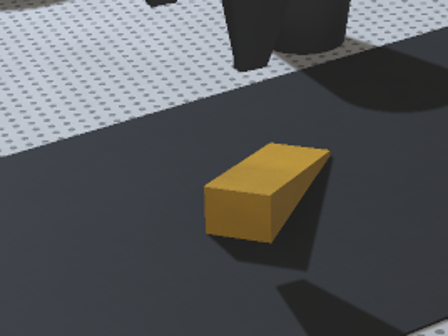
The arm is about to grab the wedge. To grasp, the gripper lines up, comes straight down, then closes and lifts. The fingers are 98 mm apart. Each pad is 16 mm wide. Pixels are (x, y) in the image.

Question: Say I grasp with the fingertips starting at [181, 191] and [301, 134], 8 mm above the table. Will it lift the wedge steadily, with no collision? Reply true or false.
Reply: false
